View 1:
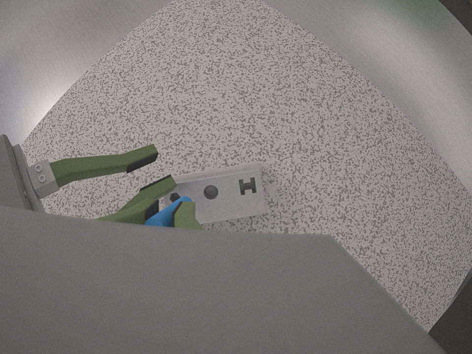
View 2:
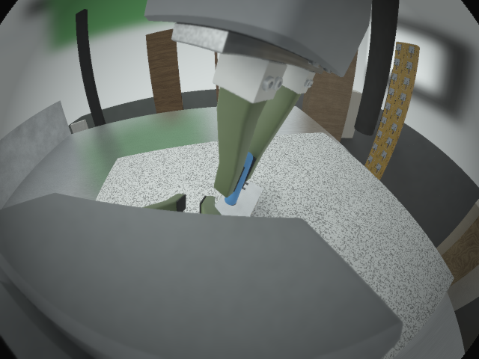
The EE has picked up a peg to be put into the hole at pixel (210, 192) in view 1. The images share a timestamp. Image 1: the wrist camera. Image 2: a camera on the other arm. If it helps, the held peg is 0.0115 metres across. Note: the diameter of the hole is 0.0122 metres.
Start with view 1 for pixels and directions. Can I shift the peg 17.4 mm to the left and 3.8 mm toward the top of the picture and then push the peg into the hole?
Not yet. That move goes the wrong way. Swing the peg's tail end 8° to the right, pivoting on its tip. Move the peg 17.4 mm to the right and 3.8 mm toward the top of the picture. Then slide it straight in.
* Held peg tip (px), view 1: (185, 203)
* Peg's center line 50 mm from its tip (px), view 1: (159, 224)
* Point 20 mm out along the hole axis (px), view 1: (209, 197)
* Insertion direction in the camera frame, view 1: [-0.03, -0.14, 0.99]
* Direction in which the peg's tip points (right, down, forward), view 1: [0.11, -0.13, 0.98]
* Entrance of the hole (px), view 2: (231, 200)
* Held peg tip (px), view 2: (230, 199)
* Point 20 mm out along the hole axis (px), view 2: (236, 189)
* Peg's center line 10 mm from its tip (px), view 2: (232, 194)
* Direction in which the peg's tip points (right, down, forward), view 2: [-0.20, 0.59, 0.78]
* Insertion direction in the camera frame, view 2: [-0.29, 0.66, 0.70]
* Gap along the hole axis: 23.6 mm
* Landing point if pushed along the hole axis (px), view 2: (225, 212)
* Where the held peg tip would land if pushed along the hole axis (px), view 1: (189, 196)
